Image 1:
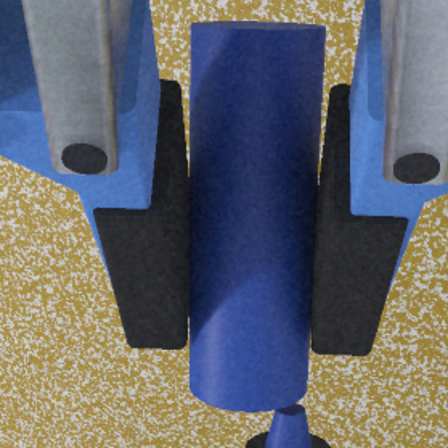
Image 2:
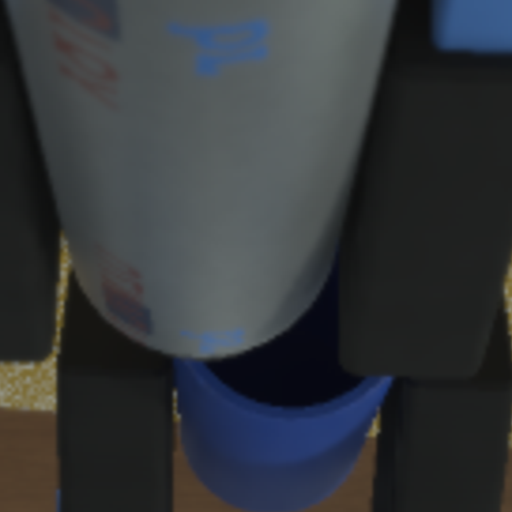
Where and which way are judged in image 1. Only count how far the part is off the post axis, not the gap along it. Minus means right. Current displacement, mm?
6.6 mm
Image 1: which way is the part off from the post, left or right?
left
